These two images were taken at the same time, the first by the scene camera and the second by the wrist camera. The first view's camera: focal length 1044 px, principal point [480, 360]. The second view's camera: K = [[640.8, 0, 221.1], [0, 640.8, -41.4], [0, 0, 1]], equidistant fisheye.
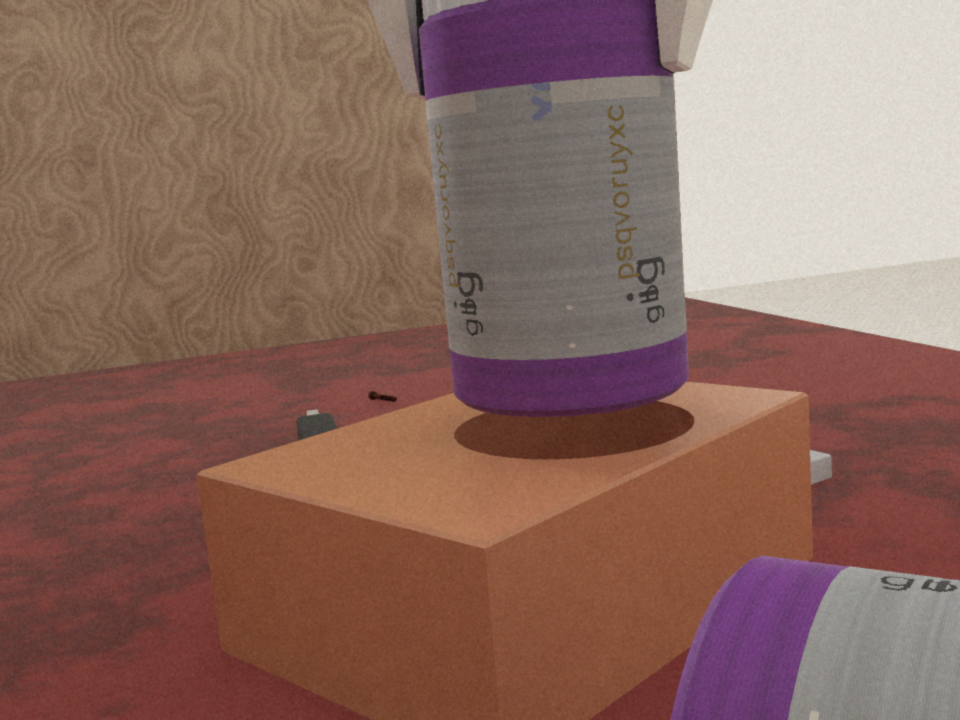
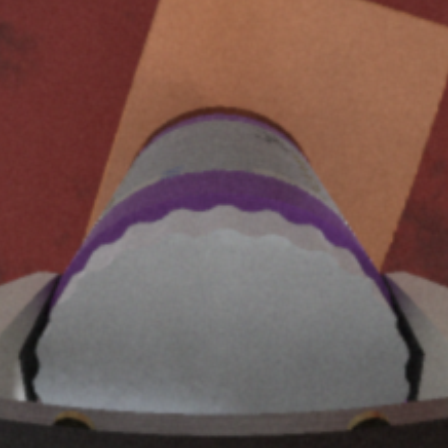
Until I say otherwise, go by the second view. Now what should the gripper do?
It's lined up and straight, so slide it straight in.
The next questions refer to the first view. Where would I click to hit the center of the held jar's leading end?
[570, 389]
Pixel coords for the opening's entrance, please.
[572, 424]
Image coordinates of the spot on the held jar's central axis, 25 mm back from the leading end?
[563, 293]
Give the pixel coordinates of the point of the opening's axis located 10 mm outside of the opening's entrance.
[570, 387]
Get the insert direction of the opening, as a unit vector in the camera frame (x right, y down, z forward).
[0.08, 0.98, 0.18]
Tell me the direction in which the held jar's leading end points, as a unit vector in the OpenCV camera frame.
[0.09, 0.98, 0.19]
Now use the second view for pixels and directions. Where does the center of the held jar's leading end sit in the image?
[220, 209]
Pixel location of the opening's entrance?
[220, 200]
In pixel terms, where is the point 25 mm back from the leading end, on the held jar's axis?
[220, 235]
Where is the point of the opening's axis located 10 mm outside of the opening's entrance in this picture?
[220, 209]
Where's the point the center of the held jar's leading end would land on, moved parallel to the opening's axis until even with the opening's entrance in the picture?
[220, 200]
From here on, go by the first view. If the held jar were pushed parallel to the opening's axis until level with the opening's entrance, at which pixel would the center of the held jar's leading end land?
[572, 424]
